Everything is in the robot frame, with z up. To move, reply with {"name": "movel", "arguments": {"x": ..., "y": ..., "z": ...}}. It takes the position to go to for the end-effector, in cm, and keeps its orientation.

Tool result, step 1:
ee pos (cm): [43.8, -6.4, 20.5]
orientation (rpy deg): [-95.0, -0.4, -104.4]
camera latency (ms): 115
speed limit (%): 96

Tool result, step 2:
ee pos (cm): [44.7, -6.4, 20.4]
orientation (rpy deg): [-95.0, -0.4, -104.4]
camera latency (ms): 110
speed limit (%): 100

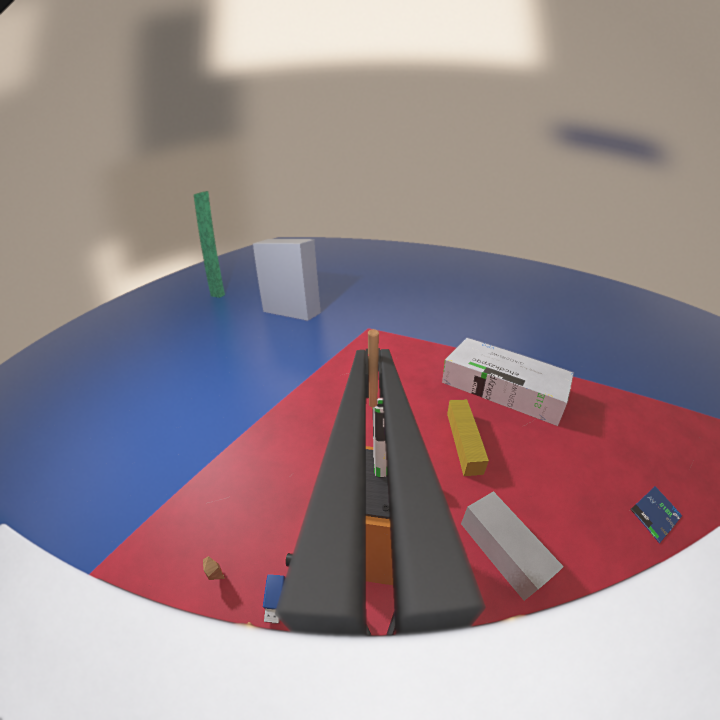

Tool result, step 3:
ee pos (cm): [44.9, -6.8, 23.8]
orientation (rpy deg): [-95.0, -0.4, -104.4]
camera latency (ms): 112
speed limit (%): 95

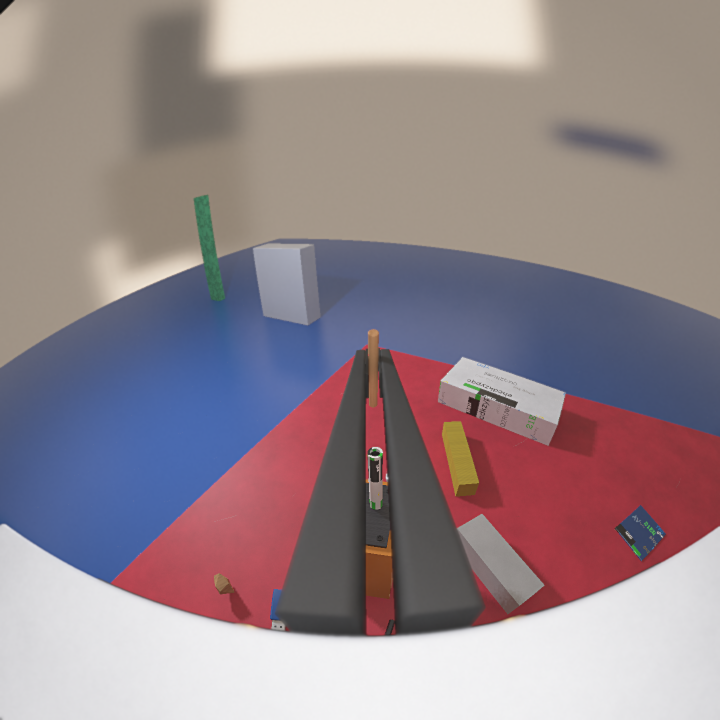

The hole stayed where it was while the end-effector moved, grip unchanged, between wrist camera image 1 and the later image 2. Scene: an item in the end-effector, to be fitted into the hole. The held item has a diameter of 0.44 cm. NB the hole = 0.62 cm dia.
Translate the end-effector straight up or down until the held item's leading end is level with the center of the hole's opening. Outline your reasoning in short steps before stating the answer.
Now at [44.9, -6.8, 23.8]
Move by [0.0, 0.0, -3.6]
x: 44.9 + 0.0 = 44.9
y: -6.8 + 0.0 = -6.8
z: 23.8 - 3.6 = 20.2
So: {"name": "movel", "arguments": {"x": 44.9, "y": -6.8, "z": 20.2}}
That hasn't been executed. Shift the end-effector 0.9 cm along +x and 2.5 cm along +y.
{"name": "movel", "arguments": {"x": 45.8, "y": -4.3, "z": 23.8}}
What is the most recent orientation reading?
[-95.0, -0.4, -104.4]
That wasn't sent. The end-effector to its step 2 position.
{"name": "movel", "arguments": {"x": 44.7, "y": -6.4, "z": 20.4}}
